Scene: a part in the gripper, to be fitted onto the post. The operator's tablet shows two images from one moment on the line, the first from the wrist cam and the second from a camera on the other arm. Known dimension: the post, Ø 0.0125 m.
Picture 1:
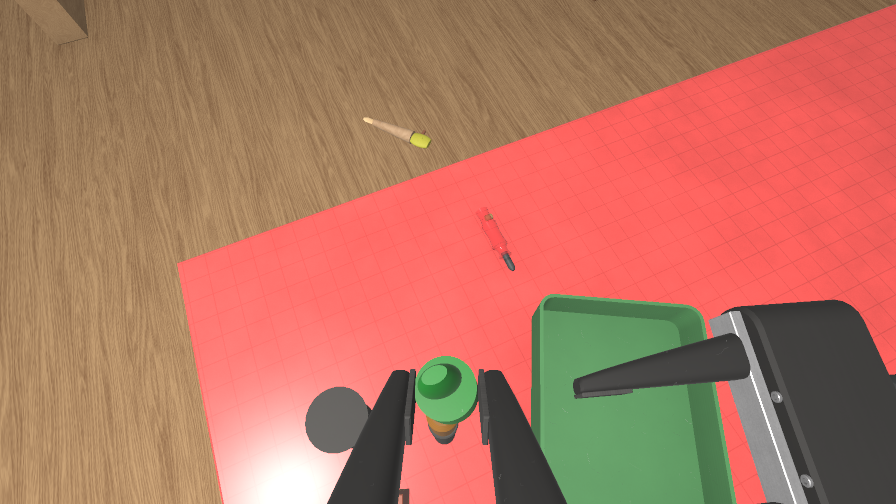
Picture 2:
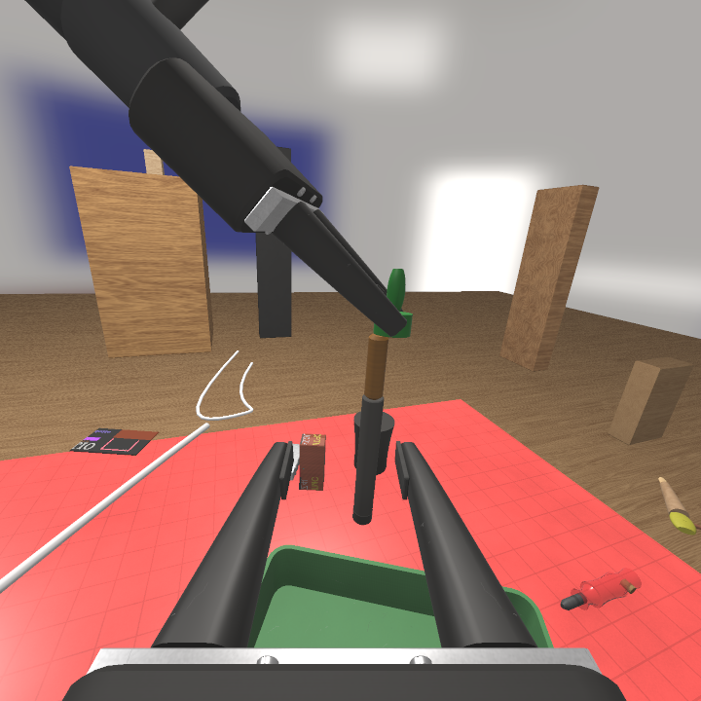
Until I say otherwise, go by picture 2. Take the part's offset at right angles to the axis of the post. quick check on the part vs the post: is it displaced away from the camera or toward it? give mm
toward the camera, 2.3 mm
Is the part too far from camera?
No
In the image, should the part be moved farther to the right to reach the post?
No
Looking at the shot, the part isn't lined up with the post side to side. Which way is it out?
Right
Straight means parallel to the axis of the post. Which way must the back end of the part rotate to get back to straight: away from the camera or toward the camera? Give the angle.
Toward the camera, 7°
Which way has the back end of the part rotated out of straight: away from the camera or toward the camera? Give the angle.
Away from the camera, 7°
